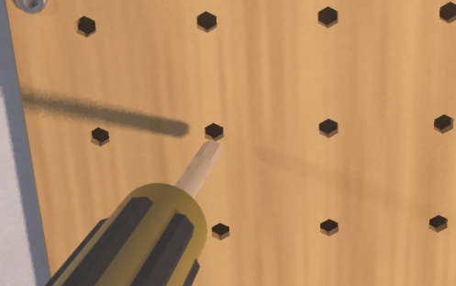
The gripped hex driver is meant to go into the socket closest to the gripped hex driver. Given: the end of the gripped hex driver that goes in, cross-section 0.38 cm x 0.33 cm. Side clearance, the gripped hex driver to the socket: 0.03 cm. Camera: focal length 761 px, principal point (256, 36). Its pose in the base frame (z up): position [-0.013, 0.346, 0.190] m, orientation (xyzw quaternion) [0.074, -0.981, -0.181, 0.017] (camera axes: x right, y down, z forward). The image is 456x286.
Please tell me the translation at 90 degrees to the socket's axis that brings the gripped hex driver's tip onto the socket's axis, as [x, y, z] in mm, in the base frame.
[0.0, 0.2, 0.0]
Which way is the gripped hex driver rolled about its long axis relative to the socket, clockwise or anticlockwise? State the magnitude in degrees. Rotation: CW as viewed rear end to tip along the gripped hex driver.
Clockwise, 2°
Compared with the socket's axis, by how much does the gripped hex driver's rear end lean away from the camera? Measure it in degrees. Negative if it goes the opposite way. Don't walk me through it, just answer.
-10
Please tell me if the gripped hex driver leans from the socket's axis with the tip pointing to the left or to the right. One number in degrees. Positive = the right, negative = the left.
10
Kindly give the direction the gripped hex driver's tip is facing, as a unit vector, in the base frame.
[-0.18, 0.16, -0.97]
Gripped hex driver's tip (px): (212, 148)
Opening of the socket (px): (213, 132)
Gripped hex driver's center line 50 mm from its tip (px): (132, 273)
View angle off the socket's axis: 28°
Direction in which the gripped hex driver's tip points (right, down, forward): [0.15, -0.17, 0.97]
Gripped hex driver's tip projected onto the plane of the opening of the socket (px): (213, 131)
